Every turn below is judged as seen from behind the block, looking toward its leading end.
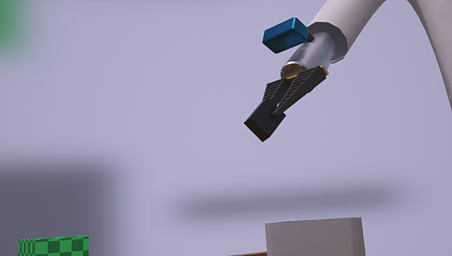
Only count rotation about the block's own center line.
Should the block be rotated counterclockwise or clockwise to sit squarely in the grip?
counterclockwise
